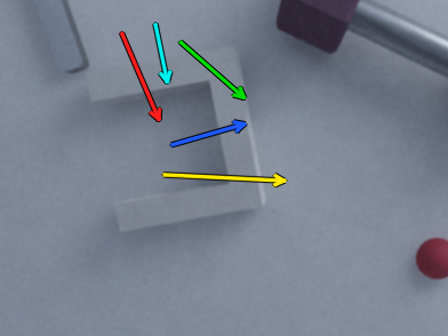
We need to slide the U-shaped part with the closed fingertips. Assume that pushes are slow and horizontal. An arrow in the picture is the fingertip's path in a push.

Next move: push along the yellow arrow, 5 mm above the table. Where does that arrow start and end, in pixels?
From (164, 174) to (284, 180)

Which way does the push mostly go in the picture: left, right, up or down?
right

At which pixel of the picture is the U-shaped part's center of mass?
(195, 138)

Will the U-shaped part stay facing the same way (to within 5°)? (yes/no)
no
